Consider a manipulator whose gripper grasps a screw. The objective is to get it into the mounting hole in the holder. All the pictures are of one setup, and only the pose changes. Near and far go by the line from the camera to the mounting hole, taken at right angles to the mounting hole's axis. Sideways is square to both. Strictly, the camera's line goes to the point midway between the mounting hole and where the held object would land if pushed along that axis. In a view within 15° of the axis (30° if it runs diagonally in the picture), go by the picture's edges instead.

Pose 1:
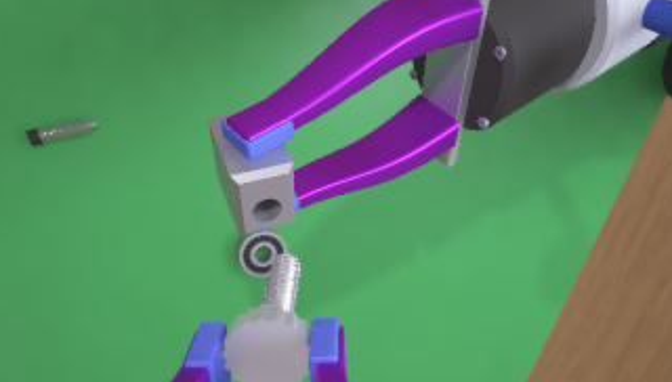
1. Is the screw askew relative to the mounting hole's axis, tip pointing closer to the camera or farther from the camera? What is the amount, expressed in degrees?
Farther, 29.1 degrees
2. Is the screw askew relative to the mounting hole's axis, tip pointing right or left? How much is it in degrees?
Right, 14.4 degrees
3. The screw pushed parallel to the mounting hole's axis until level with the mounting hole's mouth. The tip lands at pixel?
(263, 211)
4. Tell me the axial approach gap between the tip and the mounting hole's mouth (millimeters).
26.9 mm

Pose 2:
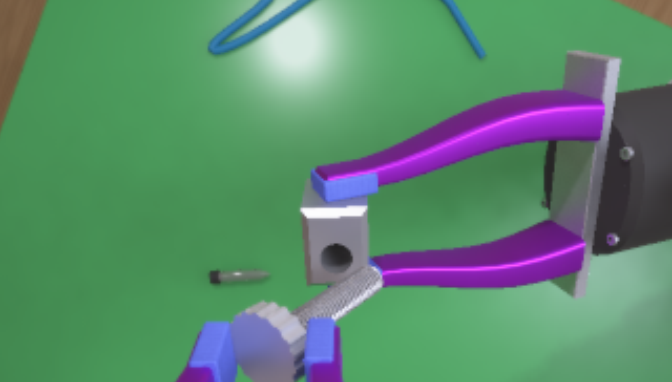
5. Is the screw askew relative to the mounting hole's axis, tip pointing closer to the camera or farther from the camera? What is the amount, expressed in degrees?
Farther, 1.3 degrees
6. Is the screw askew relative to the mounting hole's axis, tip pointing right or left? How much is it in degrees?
Right, 34.5 degrees
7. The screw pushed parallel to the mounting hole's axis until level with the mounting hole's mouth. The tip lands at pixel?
(369, 261)
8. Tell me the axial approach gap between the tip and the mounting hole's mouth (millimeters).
12.8 mm

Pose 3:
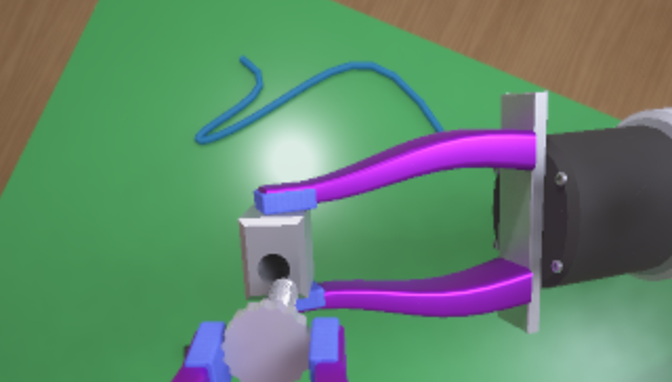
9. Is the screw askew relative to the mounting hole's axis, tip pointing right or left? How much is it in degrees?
Left, 1.6 degrees
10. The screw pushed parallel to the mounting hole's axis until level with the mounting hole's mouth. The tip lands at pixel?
(284, 289)
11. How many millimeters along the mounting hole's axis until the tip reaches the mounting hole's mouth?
Hard to tell at this size: roughly 0 to 13 mm. A closer look would settle it.

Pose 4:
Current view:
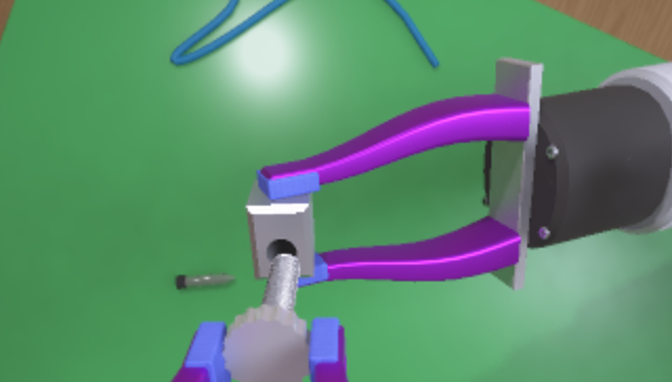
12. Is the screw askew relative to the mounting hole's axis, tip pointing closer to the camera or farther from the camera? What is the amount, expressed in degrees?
Closer, 1.7 degrees
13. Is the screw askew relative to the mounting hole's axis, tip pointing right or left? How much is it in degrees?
Right, 1.9 degrees
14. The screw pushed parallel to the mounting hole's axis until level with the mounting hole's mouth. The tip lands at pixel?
(288, 245)
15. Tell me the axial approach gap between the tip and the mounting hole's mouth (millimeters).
17.7 mm

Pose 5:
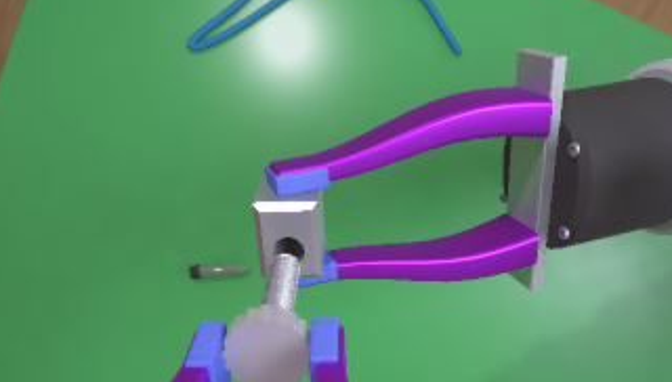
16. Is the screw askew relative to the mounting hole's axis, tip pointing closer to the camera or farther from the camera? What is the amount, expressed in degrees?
0.0 degrees
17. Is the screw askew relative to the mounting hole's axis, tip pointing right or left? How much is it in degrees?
0.0 degrees
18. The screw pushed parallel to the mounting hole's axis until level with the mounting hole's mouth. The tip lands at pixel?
(288, 252)
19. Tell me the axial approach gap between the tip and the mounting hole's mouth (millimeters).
11.5 mm

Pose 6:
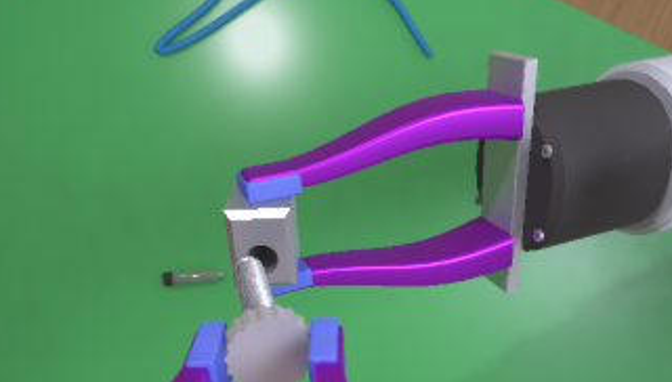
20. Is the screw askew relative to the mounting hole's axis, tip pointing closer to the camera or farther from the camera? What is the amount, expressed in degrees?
Farther, 3.5 degrees
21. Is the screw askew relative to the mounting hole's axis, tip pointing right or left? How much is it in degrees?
Left, 11.3 degrees
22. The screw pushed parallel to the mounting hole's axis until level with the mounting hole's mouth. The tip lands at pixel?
(250, 260)
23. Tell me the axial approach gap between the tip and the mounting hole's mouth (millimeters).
7.3 mm

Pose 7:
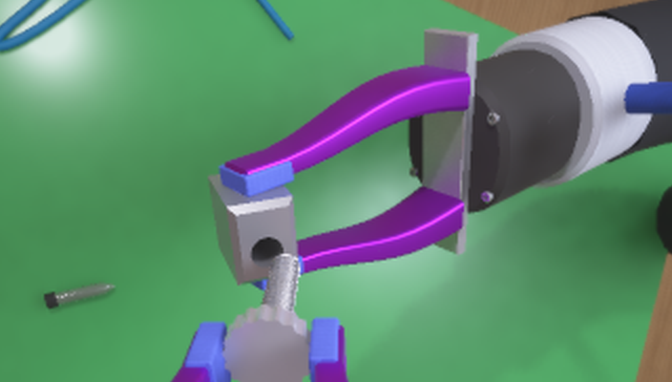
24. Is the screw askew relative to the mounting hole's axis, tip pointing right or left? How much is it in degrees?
Right, 21.8 degrees
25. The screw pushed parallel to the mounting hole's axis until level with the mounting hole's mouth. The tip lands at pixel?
(281, 259)
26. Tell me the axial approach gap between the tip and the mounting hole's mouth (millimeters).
5.3 mm

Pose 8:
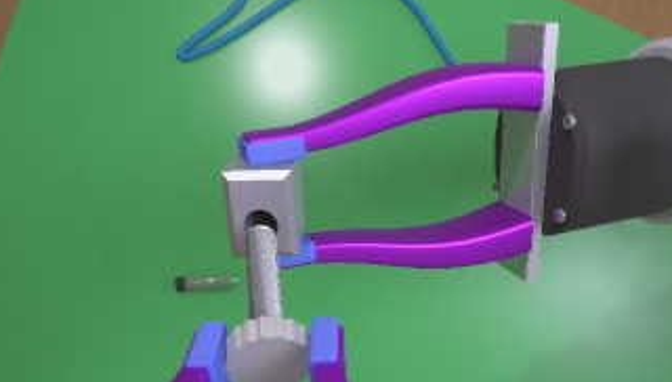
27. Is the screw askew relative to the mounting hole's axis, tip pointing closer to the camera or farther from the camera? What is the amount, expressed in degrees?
Closer, 15.0 degrees
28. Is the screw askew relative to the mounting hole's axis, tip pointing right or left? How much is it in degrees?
Left, 15.8 degrees
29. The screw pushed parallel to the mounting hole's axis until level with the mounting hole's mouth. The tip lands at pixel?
(261, 233)
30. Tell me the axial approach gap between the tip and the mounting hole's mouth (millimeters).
2.9 mm
